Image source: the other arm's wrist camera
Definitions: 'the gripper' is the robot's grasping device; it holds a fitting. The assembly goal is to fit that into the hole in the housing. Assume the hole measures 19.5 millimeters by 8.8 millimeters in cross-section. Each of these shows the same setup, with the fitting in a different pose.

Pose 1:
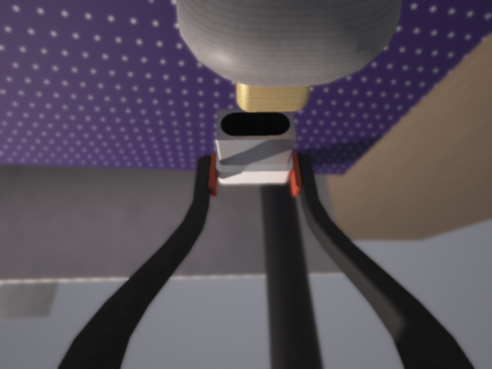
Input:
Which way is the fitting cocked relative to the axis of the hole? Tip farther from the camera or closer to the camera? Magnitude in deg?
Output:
0 deg
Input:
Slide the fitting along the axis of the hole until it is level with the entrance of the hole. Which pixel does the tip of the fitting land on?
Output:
(269, 124)
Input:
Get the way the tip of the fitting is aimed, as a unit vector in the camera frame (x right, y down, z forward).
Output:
[0.01, 0.46, 0.89]

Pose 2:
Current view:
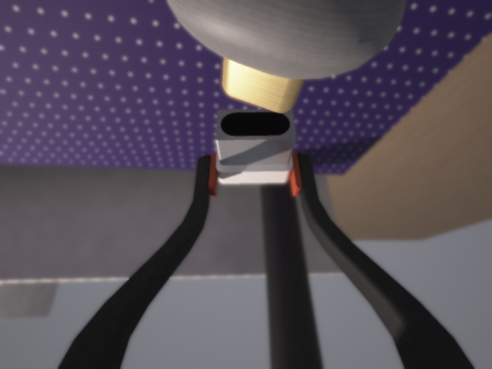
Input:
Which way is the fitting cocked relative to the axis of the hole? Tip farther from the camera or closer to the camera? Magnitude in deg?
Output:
1 deg closer
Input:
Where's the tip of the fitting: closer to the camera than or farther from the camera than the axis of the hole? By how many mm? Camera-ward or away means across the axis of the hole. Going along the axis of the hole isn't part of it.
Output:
2.4 mm closer
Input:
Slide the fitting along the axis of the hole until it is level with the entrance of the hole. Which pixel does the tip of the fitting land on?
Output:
(256, 130)
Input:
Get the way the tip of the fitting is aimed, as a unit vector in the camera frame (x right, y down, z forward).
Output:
[-0.12, 0.47, 0.87]

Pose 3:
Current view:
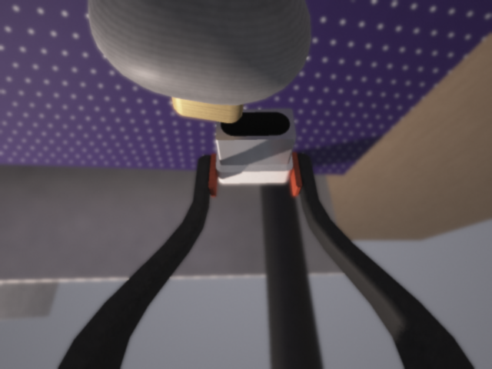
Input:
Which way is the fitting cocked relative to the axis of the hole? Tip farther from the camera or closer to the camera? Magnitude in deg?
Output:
2 deg farther
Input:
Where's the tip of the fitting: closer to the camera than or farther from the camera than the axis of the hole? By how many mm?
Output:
0.9 mm closer
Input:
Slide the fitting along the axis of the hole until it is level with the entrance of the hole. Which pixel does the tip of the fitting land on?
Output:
(212, 129)
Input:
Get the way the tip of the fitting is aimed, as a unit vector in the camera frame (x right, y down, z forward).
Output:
[-0.12, 0.43, 0.89]

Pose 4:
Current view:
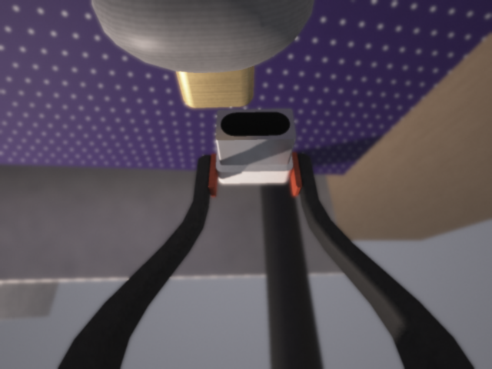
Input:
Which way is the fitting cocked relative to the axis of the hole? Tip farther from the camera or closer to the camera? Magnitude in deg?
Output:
5 deg closer
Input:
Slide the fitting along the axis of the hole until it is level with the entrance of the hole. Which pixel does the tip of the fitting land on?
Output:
(222, 124)
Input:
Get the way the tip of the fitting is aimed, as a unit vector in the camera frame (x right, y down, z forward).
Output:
[0.02, 0.54, 0.84]

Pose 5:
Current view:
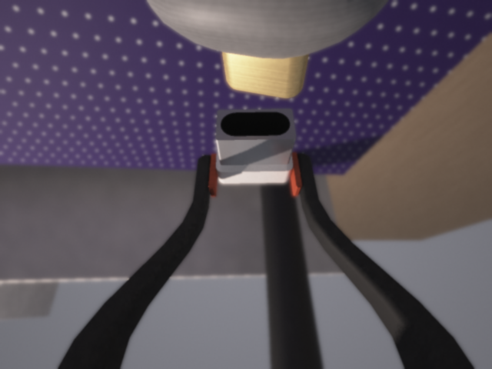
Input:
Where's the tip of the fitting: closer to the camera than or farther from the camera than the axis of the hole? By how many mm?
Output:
1.8 mm closer
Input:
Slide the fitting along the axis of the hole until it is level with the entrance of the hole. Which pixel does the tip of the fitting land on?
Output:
(260, 128)
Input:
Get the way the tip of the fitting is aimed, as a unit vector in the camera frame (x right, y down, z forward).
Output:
[0.07, 0.46, 0.88]

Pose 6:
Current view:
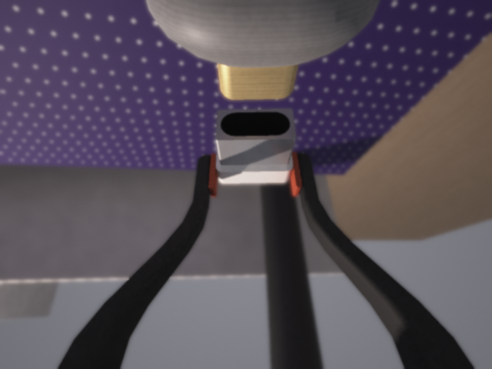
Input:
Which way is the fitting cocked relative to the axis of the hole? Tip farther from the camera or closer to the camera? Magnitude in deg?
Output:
0 deg
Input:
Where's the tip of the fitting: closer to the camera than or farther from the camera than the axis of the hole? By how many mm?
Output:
0.0 mm
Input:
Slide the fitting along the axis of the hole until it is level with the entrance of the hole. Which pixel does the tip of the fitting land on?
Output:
(255, 123)
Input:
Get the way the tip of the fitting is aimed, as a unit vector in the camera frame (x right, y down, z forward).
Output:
[0.02, 0.46, 0.89]

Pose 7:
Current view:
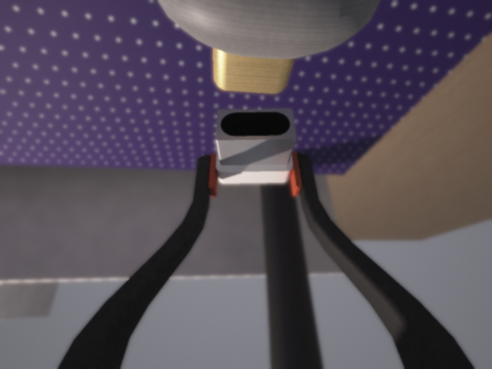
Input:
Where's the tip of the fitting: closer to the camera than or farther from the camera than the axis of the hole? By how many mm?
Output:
1.2 mm farther
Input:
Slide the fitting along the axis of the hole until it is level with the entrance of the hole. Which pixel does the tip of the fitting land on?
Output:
(249, 120)
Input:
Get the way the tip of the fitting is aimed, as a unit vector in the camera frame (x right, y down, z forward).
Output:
[-0.08, 0.46, 0.88]

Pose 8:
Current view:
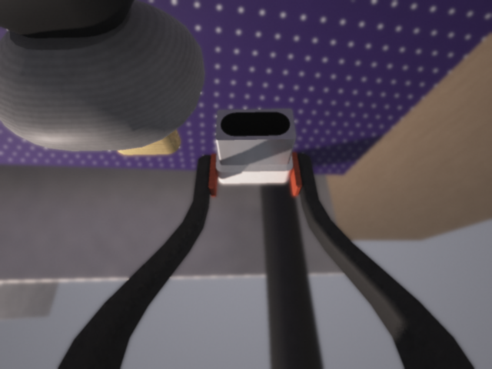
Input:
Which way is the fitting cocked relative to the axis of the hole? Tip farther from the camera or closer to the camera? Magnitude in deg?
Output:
0 deg
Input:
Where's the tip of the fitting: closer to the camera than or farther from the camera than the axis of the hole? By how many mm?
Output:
0.1 mm closer
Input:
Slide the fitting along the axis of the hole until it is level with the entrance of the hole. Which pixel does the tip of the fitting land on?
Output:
(150, 147)
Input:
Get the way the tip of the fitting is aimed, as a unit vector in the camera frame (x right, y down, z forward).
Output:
[0.02, 0.46, 0.89]
